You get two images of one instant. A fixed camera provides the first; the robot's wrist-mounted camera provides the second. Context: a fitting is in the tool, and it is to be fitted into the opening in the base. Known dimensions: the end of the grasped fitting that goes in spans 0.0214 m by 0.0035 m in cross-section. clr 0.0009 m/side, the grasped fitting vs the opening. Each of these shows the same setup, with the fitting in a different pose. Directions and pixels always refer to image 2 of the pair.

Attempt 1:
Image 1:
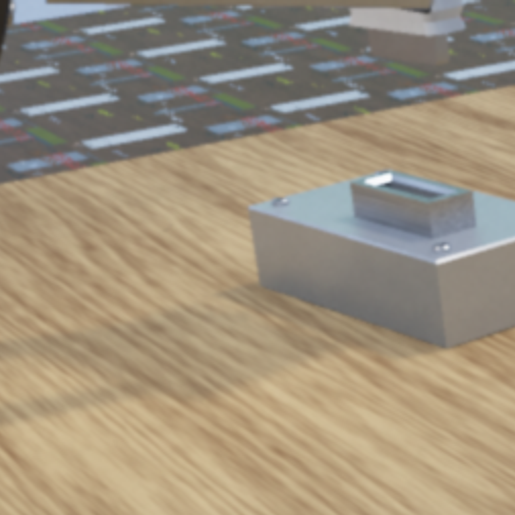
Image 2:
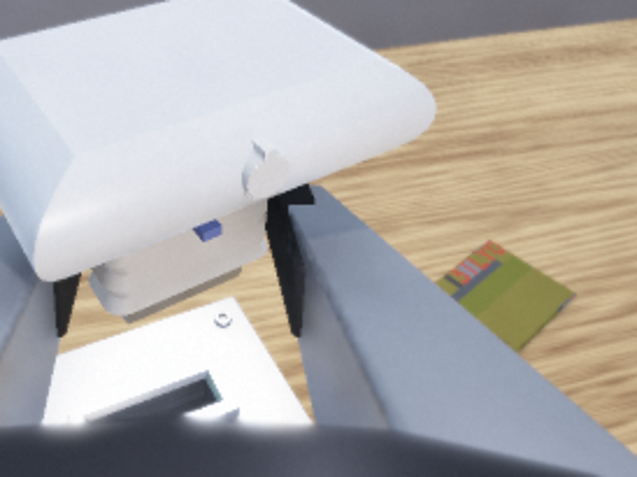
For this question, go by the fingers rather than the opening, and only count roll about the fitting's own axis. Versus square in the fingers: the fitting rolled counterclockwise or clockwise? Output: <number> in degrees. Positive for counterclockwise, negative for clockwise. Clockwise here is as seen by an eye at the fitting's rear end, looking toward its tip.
30
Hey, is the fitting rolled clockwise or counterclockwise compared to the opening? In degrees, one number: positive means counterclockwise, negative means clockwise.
6
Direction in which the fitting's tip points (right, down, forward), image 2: [0.00, 0.82, 0.57]

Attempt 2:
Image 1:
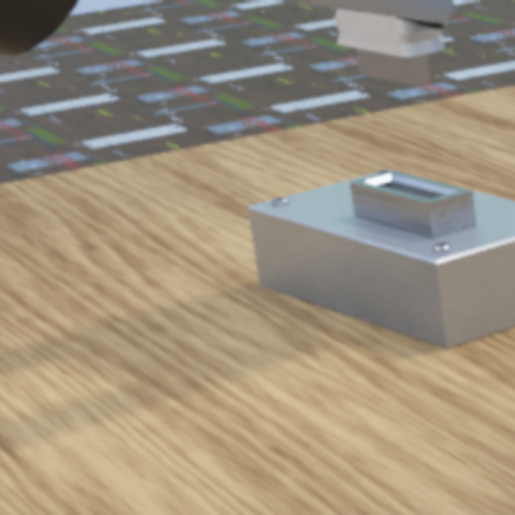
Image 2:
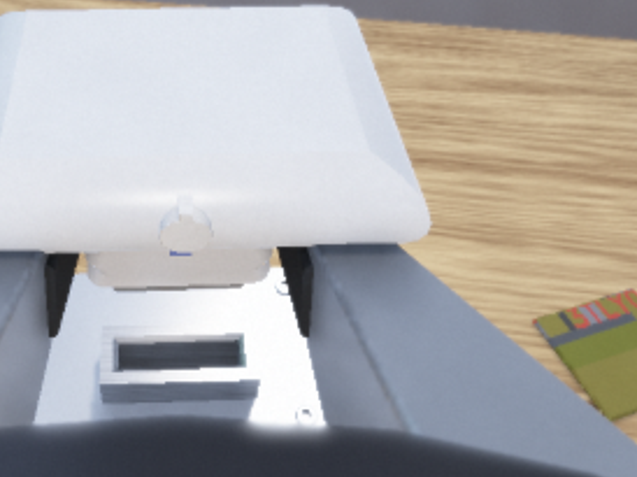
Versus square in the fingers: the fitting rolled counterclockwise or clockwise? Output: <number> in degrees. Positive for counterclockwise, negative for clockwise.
2
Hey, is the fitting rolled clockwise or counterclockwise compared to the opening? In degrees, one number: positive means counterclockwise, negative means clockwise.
0
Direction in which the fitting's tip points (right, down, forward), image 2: [0.00, 0.73, 0.69]

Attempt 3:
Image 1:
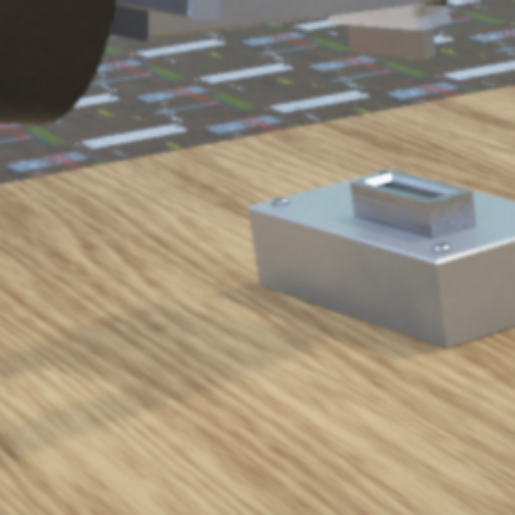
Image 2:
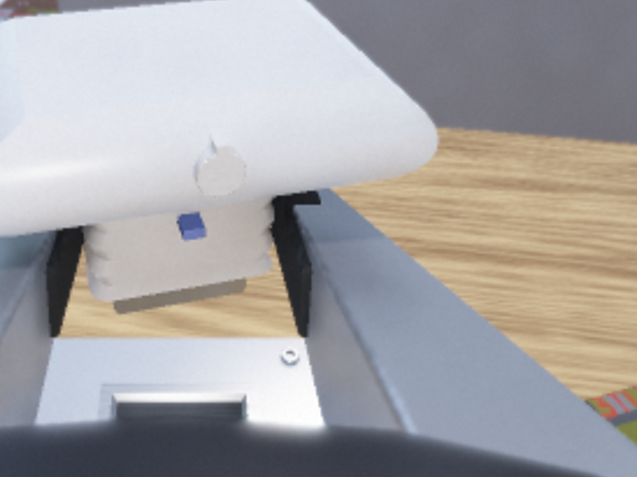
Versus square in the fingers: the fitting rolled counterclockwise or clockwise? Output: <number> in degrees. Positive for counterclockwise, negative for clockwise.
14
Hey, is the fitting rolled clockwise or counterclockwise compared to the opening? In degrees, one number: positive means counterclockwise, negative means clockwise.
14
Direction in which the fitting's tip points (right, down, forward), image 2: [0.00, 0.85, 0.53]

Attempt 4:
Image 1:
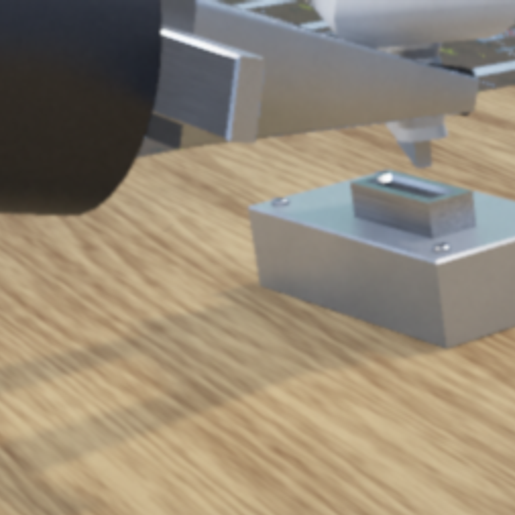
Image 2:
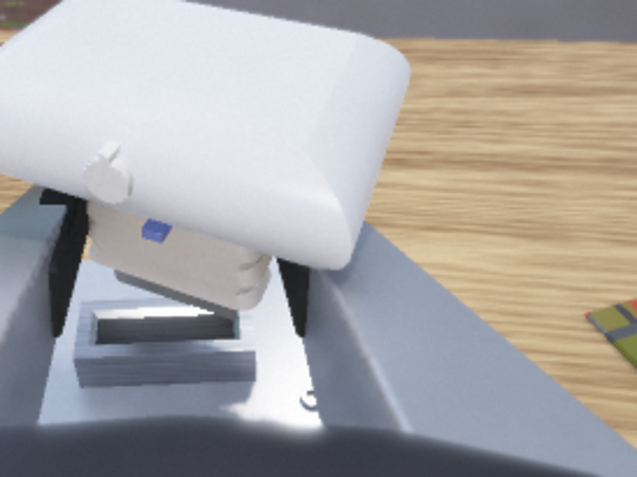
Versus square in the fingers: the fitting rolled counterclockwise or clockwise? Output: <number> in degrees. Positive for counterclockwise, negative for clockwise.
-24
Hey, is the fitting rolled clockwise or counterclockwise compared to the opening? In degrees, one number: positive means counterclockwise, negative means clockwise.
-24
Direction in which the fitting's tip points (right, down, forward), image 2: [0.00, 0.82, 0.57]

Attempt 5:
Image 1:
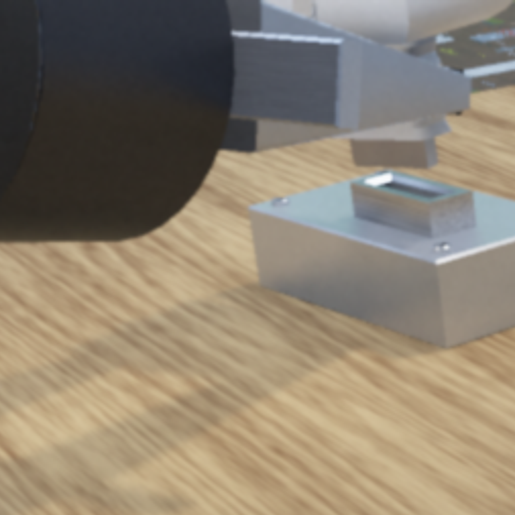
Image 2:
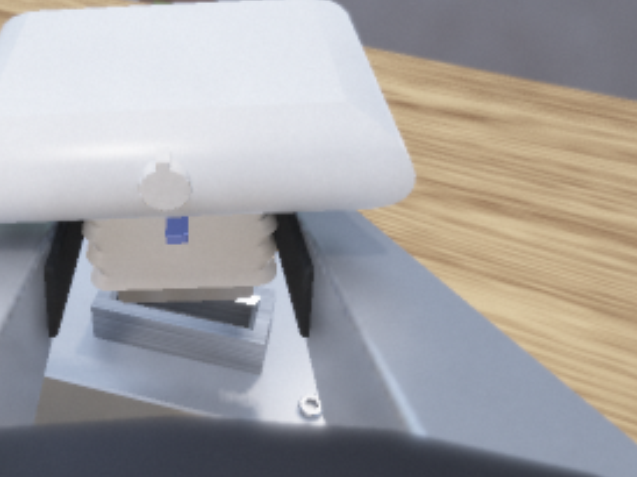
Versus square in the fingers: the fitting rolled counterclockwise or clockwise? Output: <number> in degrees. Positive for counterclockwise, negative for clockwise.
-1
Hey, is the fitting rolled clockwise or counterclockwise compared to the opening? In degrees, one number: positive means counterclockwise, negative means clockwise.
15
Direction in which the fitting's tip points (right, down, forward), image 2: [0.06, 0.83, 0.56]
